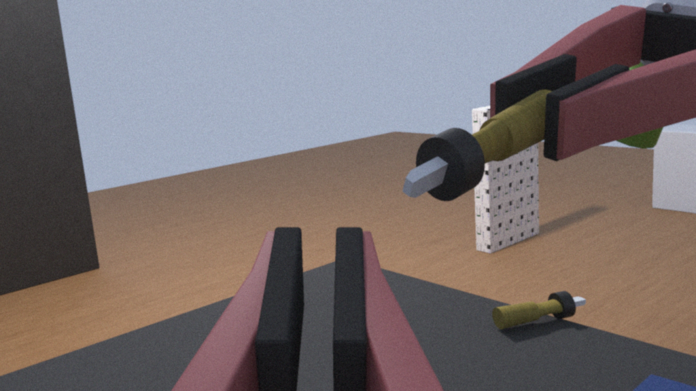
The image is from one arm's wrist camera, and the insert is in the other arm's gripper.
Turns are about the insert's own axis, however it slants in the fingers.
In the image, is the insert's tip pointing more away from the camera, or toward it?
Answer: toward
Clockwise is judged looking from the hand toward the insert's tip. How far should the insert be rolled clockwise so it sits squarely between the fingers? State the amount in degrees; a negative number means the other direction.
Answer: 19
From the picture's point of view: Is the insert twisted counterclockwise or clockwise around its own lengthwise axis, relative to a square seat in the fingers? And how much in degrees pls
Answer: 19° clockwise
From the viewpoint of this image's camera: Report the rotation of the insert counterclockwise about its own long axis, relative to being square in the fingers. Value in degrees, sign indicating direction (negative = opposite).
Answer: -19
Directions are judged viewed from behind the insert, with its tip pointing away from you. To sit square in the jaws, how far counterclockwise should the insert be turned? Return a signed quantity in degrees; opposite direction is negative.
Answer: -19
